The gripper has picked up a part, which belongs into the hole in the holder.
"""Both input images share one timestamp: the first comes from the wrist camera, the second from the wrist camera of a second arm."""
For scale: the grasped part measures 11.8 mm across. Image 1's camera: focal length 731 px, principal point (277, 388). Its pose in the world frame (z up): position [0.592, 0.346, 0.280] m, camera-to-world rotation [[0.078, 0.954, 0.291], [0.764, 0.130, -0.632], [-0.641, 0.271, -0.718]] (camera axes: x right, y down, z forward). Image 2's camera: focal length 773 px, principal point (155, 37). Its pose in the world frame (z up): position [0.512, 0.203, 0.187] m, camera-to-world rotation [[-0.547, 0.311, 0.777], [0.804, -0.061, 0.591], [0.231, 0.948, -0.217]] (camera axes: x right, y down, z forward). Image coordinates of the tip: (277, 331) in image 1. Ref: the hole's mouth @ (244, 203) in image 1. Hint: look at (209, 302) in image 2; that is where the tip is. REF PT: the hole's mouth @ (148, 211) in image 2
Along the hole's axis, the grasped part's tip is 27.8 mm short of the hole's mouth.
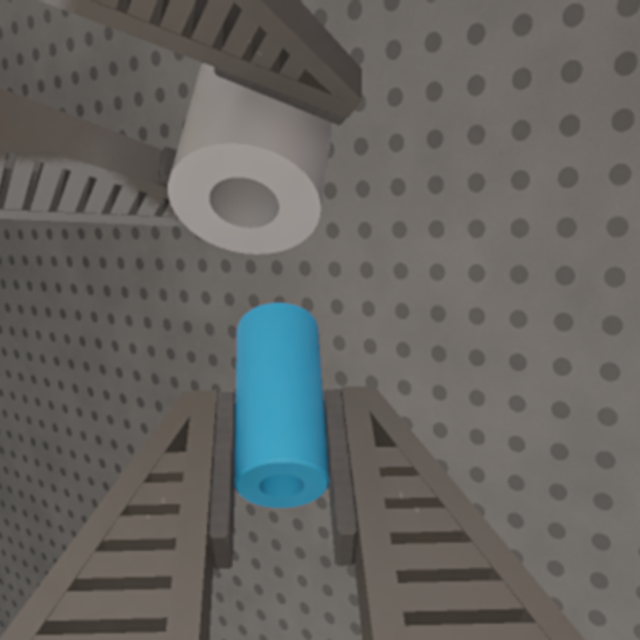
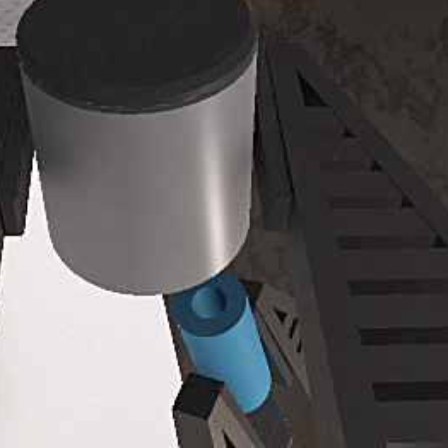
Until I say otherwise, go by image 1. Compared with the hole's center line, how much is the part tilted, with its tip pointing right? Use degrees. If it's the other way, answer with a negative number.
-7
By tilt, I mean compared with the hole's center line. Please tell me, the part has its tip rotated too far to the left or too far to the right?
Too far to the left.
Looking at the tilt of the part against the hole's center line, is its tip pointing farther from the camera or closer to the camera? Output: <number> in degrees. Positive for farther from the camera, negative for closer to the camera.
+10
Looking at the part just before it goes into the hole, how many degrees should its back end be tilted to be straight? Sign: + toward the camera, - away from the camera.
-10°
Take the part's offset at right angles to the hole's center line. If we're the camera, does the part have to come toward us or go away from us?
away from us
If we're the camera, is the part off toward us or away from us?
toward us
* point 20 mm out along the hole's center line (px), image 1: (224, 299)
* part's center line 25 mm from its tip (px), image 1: (281, 482)
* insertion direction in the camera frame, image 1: [0.13, -0.87, 0.48]
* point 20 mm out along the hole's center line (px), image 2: (154, 307)
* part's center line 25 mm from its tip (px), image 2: (237, 380)
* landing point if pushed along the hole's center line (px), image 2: (209, 173)
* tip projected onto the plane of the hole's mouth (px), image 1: (300, 189)
